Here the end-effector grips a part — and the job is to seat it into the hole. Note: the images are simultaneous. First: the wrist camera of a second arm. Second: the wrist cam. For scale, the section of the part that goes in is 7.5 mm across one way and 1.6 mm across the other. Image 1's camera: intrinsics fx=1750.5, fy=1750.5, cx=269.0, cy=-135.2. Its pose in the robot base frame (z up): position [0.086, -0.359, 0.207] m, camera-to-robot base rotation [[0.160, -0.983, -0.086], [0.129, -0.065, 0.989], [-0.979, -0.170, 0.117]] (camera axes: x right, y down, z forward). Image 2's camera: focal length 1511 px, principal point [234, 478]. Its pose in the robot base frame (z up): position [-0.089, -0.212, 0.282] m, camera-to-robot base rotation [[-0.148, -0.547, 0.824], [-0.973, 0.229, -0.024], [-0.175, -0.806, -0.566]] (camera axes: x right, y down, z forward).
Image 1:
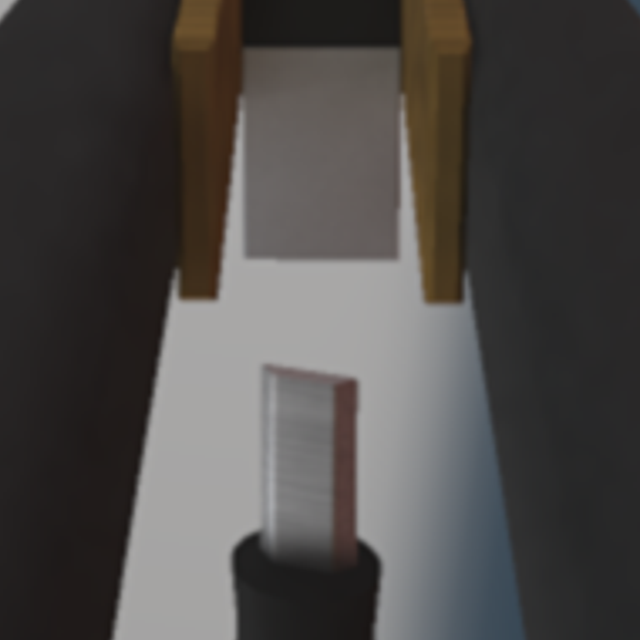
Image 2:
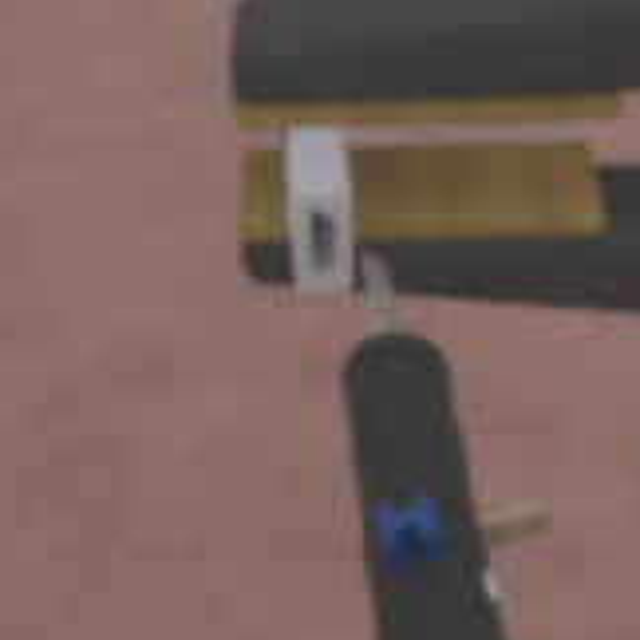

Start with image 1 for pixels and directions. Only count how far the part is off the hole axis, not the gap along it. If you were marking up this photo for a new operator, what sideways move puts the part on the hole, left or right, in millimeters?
Right, 1 mm
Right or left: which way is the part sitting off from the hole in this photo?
left
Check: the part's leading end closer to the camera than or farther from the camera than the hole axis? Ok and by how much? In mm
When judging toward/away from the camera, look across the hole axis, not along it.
closer, 5 mm
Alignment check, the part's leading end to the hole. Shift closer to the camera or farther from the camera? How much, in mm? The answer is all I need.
farther, 5 mm
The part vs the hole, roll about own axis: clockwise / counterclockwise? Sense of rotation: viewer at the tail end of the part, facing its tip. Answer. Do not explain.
counterclockwise
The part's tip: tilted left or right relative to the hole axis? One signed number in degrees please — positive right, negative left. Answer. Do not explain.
0
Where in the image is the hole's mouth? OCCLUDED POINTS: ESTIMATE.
[320, 244]
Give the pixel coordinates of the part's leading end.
[306, 375]
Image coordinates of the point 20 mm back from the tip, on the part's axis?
[305, 616]
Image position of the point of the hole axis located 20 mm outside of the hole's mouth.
[319, 484]
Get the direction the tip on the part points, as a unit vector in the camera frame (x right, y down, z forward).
[0.00, -0.98, -0.21]
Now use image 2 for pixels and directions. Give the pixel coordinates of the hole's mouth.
[323, 244]
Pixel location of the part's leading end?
[379, 280]
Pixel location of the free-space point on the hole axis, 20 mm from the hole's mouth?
[339, 369]
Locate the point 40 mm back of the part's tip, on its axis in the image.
[430, 586]
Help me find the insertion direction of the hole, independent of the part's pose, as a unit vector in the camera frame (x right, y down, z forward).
[-0.03, -0.68, 0.73]
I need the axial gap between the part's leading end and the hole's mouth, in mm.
8 mm
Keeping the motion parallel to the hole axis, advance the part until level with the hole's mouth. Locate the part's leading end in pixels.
[371, 232]
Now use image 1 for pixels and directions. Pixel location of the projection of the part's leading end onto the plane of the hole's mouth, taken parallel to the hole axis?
[306, 272]
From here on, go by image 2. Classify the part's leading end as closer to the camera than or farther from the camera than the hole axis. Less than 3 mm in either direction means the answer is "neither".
neither
